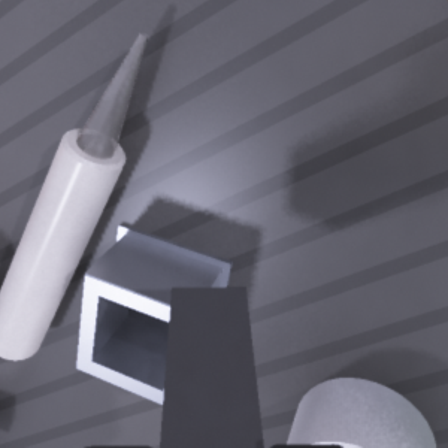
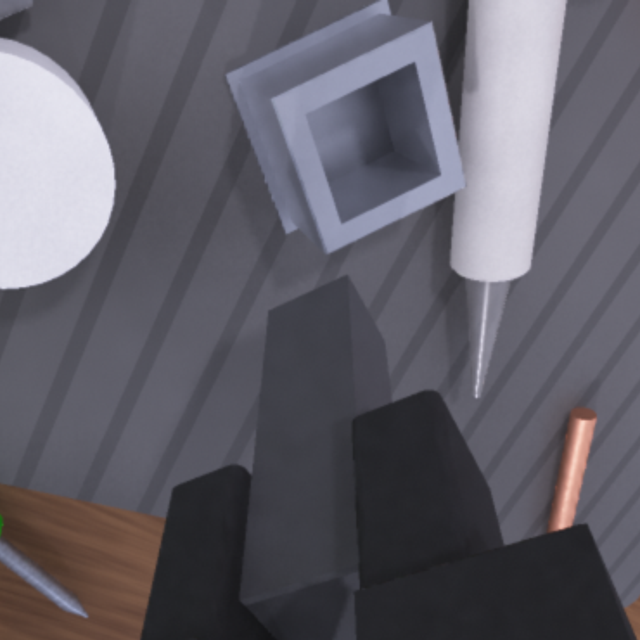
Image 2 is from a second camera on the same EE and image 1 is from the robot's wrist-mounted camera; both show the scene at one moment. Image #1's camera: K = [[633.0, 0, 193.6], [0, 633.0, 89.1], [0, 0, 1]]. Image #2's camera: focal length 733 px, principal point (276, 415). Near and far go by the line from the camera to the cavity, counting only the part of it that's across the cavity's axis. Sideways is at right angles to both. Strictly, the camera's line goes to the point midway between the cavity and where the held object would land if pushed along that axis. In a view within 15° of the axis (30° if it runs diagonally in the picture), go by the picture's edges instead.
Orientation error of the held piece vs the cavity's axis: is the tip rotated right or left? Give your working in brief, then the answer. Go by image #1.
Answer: Tip at (209, 317)
30 mm back along its center line: (211, 428)
If it were straight, that would be at (152, 414)
The difference has a component of 57.5 px right
At about 5.88 px/mm, that's 57.5 / 5.88 = 9.8 mm
Its back end leans asin(9.8 / 30) = 19° that way, so its tip points left
Answer: left
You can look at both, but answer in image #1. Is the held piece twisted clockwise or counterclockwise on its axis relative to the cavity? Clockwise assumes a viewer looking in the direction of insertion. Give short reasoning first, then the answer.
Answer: Across its tip, its midline runs from (175, 317) to (243, 316)
Matched to the cavity, that would run from (175, 312) to (243, 321)
So it's rolled about 9° counterclockwise
Answer: counterclockwise
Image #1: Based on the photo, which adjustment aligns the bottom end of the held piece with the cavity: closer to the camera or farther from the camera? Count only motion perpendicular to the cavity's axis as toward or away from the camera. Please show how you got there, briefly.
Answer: Image #1: tip at (209, 317), cavity at (130, 343)
Image #2: tip at (327, 324), cavity at (376, 146)
Let g be the gap along the axis, d the offset away from image #1's camera, and s the offset to the right in image #1
s ≈ 11.7 mm
In image #1 it looks -14.5 mm out along the axis: 0.71 g + 0.7 d - 0.03 s = -14.5
In image #2 it looks 31.3 mm across the axis (down is positive): -0.88 d + 0.47 s = 31.3
Solving: g = 9.0 mm, d = -29.3 mm
Answer: farther
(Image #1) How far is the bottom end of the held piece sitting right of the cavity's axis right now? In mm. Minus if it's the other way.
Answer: 11.7
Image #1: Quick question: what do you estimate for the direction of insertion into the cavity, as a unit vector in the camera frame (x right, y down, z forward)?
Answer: [0.36, -0.25, 0.90]
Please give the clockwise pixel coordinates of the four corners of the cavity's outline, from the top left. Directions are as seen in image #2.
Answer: (305, 114), (415, 61), (441, 175), (341, 224)
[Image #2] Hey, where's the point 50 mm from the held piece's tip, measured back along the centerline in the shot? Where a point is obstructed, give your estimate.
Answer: (330, 529)
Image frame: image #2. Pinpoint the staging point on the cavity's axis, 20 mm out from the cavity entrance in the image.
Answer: (427, 173)
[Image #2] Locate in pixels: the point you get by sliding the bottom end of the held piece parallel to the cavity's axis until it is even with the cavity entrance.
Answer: (311, 305)
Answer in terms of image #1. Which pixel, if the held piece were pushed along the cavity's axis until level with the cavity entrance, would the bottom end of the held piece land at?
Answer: (222, 294)
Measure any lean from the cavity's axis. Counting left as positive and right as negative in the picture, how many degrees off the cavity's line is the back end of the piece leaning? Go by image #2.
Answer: 19°
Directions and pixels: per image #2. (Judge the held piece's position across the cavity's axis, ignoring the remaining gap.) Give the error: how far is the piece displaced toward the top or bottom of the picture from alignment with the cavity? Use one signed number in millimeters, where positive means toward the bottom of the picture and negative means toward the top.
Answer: +29.3 mm
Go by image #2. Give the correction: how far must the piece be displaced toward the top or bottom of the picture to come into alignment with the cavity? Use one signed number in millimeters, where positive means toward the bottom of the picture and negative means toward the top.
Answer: -29.3 mm
